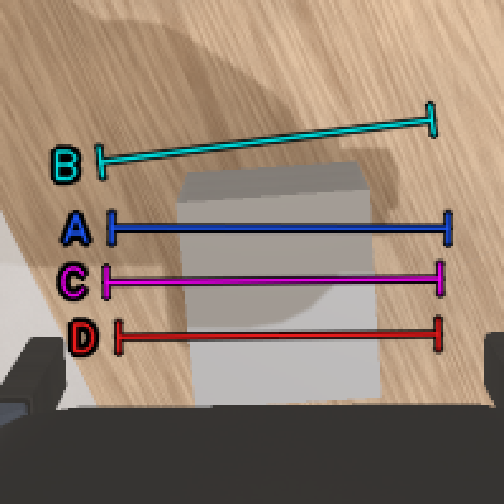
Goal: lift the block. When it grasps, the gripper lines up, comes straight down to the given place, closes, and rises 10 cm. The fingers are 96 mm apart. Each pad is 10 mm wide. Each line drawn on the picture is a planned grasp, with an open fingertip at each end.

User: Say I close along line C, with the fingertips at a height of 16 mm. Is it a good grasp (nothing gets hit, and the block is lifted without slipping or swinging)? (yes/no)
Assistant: yes
